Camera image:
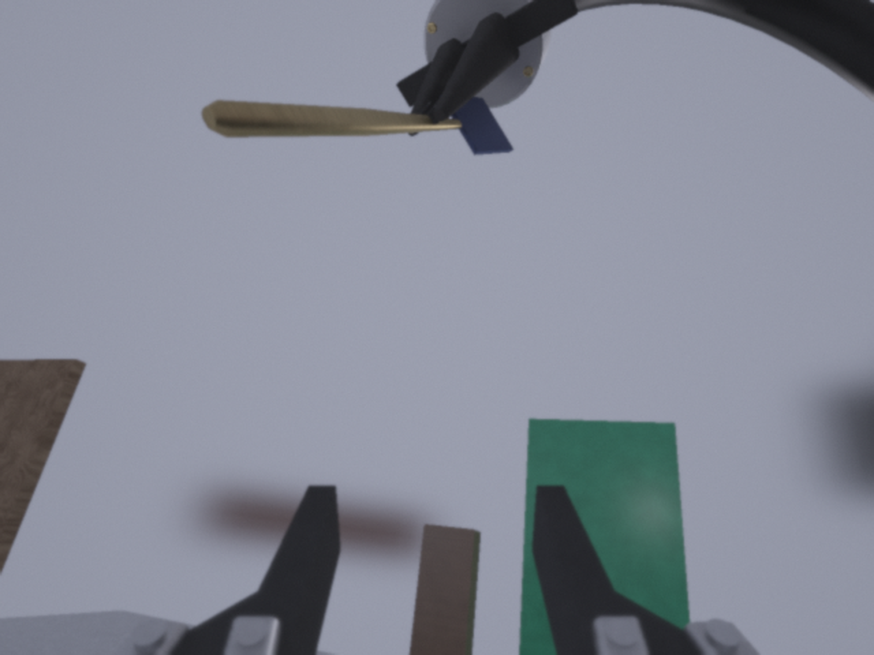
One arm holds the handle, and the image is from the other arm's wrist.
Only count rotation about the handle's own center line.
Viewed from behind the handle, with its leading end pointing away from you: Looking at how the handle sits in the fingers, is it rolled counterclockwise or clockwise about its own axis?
clockwise

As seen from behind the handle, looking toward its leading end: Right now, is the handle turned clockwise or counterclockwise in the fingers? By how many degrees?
clockwise, 15.1°

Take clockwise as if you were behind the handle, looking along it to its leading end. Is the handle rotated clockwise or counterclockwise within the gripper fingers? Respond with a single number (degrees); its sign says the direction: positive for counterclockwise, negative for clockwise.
-15.1
